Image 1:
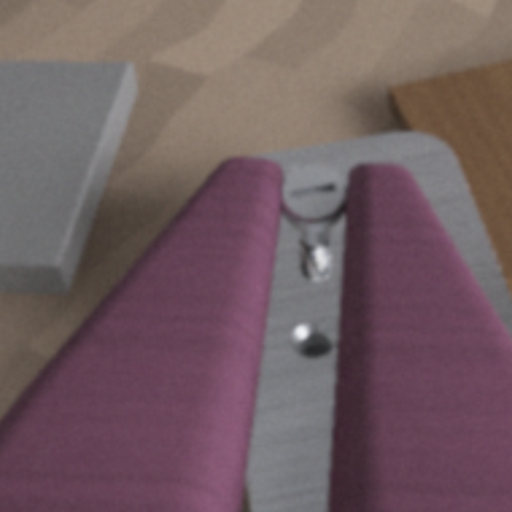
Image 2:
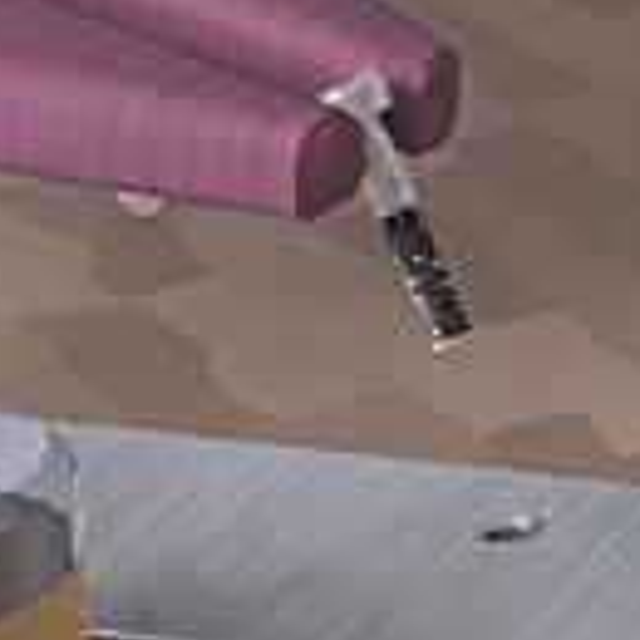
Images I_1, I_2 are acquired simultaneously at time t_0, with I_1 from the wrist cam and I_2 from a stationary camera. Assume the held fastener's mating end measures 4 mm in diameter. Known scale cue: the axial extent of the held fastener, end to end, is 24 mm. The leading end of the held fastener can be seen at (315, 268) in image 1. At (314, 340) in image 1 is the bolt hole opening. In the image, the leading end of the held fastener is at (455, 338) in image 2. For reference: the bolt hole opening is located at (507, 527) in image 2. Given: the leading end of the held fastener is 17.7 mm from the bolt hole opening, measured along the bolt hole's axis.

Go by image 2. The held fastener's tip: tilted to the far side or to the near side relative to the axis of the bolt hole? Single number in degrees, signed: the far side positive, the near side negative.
-12.1
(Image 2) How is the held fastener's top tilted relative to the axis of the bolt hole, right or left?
Left
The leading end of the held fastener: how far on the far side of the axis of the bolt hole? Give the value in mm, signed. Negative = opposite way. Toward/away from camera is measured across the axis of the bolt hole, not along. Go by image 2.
0.9
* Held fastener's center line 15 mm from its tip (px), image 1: (314, 223)
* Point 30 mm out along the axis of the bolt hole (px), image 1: (297, 179)
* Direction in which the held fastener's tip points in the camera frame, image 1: [-0.05, 0.43, 0.90]
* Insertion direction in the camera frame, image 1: [0.02, 0.76, 0.65]
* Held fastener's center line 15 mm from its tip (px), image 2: (385, 183)
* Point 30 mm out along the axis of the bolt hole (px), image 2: (491, 206)
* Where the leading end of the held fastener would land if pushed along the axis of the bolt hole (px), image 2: (465, 526)
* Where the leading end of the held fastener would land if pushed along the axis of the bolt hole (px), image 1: (324, 359)
